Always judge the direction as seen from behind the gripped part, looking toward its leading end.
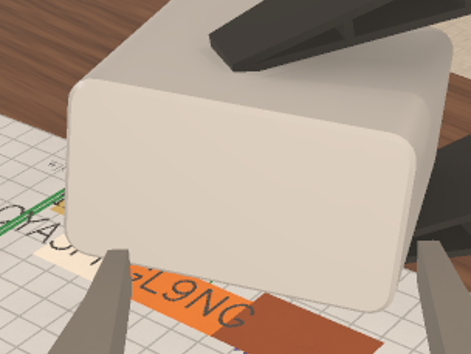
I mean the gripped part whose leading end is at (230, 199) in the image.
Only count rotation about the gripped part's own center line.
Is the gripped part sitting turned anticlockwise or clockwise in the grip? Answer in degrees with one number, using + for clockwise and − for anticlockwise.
-11

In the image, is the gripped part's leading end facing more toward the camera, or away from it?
Toward
